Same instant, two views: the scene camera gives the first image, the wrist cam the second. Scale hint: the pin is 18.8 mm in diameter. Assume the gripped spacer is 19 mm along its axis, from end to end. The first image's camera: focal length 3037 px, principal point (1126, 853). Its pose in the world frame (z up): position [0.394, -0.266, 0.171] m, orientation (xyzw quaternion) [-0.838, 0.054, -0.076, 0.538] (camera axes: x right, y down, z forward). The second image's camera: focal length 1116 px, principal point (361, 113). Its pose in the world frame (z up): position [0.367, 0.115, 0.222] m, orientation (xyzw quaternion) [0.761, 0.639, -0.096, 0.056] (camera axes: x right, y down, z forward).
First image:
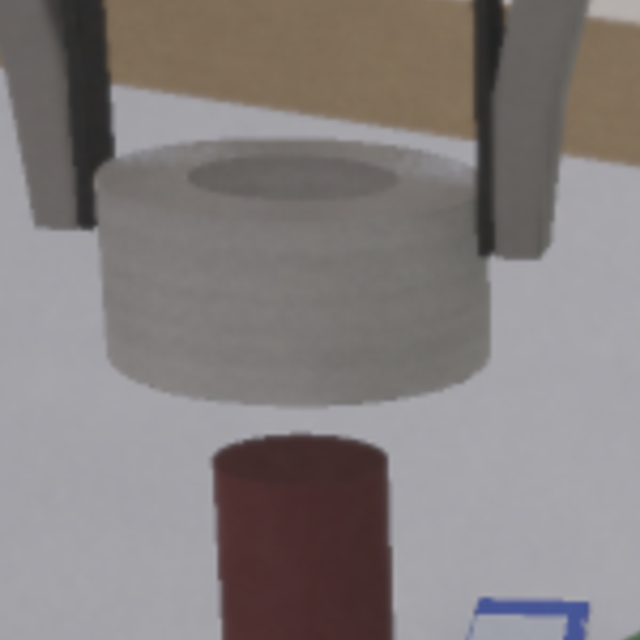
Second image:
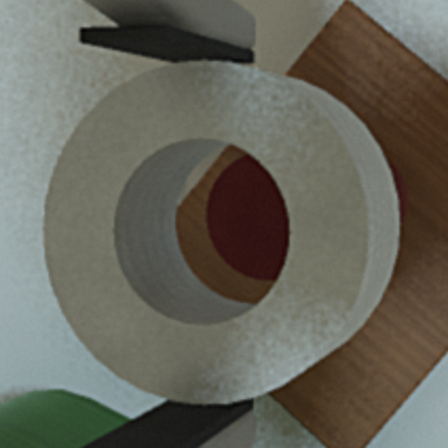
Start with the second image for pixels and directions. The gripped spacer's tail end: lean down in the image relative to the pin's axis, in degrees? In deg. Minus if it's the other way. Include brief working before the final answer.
Leading end at (252, 221)
10 mm back along its center line: (226, 226)
If it were straight, that would be at (227, 226)
The difference has a component of 0.0 px up in the image
At about 8.0 px/mm, that's 0.0 / 8.0 = 0.0 mm
Its tail end leans asin(0.0 / 10) = 0° that way
Answer: 0
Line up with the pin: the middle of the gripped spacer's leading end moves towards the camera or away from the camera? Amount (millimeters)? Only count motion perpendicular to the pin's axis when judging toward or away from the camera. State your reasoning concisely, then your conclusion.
The second image: leading end at (252, 221), pin at (267, 215)
The first image: leading end at (301, 354), pin at (300, 458)
Let g be the gap along the axis, d the offset away from the second image's camera, and s the offset downward in the second image
s ≈ 0.5 mm
In the second image it looks 2.2 mm out along the axis: 0.3 g + 0.95 d = 2.2
In the first image it looks 11.2 mm out along the axis: 0.95 g - 0.3 d - 0.02 s = 11.2
Solving: g = 11.4 mm, d = -1.3 mm
Answer: away, 1.3 mm
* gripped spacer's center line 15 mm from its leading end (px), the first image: (295, 217)
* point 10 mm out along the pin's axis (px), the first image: (296, 370)
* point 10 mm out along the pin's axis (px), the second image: (245, 219)
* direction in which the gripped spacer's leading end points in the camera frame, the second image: [0.22, 0.04, 0.97]
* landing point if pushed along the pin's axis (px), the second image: (276, 217)
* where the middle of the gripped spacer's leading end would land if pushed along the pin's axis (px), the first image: (306, 455)
